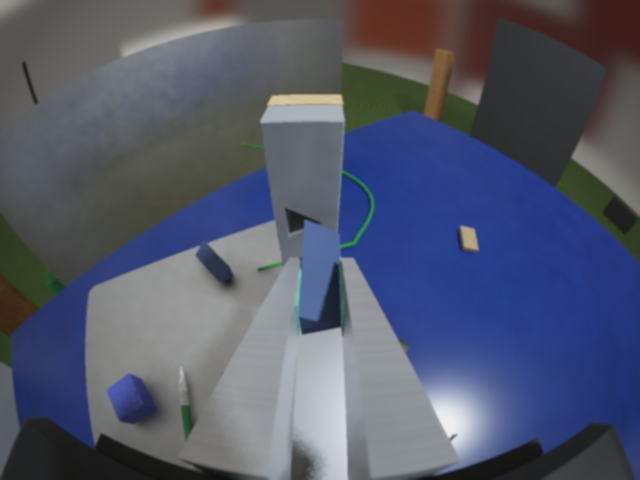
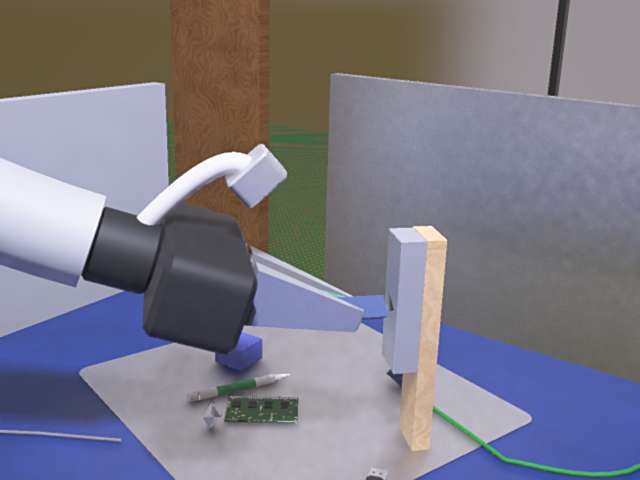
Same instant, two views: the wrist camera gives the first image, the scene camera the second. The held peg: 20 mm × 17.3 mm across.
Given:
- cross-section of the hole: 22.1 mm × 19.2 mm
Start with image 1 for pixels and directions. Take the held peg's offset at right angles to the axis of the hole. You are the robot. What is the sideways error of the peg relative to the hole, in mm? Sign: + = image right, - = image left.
+9.7 mm
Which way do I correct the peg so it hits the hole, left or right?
left
